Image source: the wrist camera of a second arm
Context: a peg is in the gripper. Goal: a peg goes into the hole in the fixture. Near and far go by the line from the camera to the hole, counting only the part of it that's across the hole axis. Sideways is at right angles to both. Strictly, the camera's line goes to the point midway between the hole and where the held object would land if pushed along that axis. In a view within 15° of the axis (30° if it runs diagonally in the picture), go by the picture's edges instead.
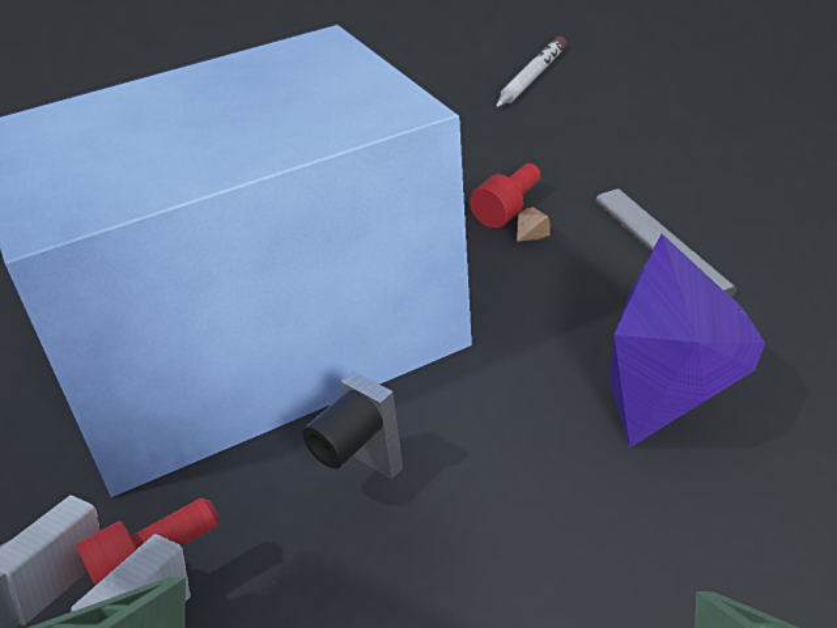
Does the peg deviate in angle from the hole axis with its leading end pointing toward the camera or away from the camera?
toward
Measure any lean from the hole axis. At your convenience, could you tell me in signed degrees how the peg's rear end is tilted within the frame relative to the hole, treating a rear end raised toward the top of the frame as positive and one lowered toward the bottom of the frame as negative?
+12°
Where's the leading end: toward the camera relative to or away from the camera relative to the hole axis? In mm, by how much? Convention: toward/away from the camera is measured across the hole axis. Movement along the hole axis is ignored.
away, 10.0 mm
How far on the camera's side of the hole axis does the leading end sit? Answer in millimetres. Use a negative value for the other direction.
-10.0
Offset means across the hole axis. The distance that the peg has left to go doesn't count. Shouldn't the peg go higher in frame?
No
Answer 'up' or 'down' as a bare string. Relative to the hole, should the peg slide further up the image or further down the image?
down
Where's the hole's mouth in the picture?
(321, 448)
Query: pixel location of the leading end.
(213, 509)
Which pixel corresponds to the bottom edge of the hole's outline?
(332, 461)
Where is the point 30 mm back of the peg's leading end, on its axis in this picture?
(116, 563)
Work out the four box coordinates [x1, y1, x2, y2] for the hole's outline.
[308, 434, 334, 462]
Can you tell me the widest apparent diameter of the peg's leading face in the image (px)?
22 px
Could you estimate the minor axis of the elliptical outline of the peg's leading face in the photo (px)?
3 px
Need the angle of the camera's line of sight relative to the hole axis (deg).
65 degrees
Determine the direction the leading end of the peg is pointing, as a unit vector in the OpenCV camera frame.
[0.82, -0.42, 0.40]
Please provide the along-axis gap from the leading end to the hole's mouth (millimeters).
34.3 mm
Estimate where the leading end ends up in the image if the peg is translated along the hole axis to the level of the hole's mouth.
(295, 439)
